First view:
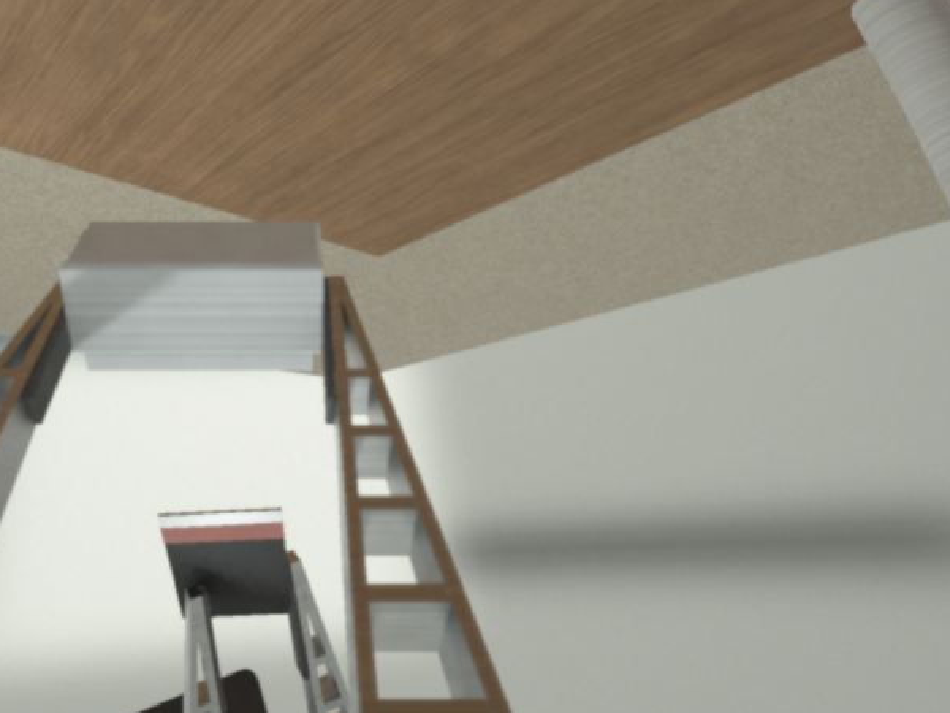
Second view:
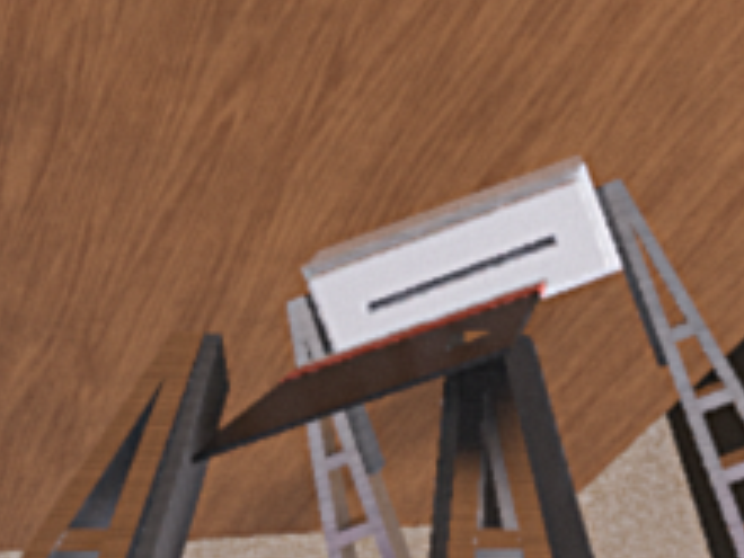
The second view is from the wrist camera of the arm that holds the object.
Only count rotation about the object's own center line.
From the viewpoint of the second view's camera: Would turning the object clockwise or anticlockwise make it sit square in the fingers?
Clockwise
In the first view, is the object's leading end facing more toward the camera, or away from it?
Toward
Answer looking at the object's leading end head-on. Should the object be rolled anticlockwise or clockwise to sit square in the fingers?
Anticlockwise
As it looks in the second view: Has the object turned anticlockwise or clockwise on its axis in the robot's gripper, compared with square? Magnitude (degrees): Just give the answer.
20.4° anticlockwise
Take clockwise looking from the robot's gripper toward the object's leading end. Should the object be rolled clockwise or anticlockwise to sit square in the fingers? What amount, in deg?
20.4° clockwise
